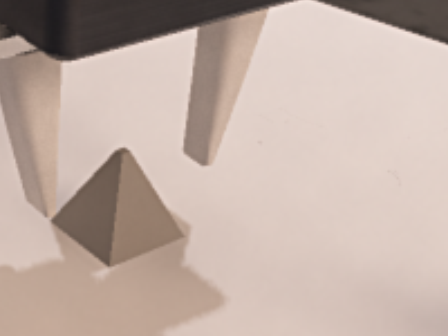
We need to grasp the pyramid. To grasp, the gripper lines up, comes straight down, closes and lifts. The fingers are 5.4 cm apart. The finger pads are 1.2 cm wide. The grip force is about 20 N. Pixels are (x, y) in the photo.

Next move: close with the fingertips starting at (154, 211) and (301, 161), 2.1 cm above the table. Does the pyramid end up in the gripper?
No.
